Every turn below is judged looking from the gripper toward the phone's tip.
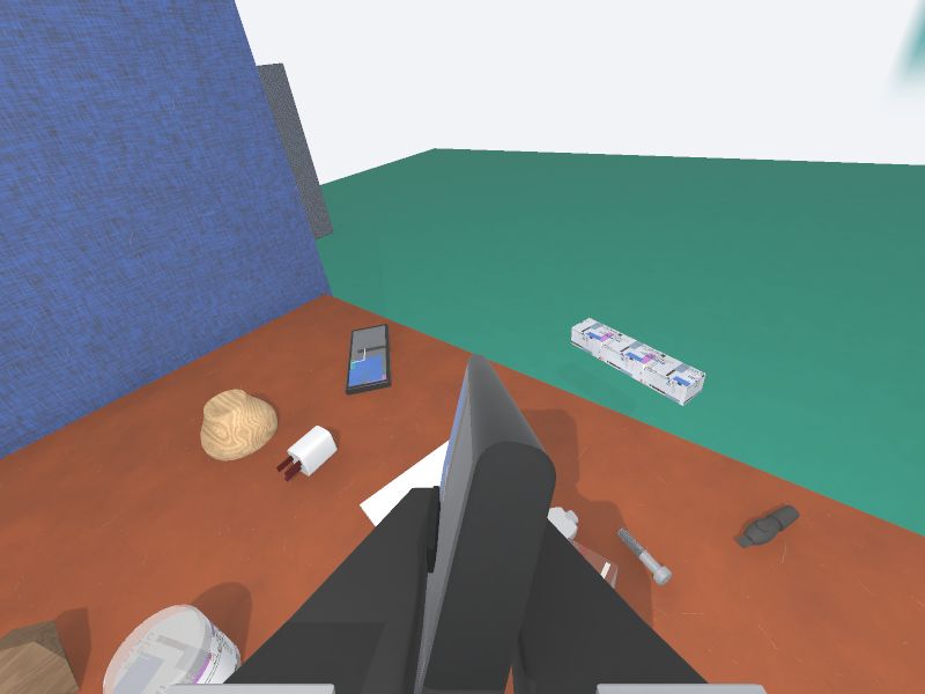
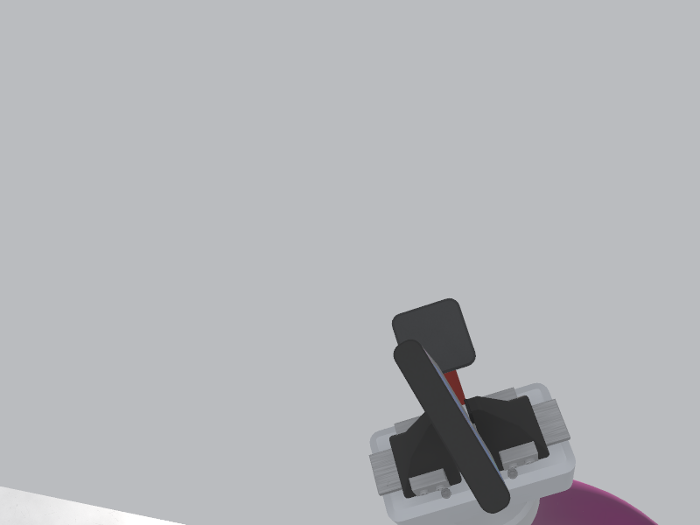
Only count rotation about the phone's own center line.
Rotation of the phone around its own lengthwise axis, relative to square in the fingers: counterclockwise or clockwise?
clockwise
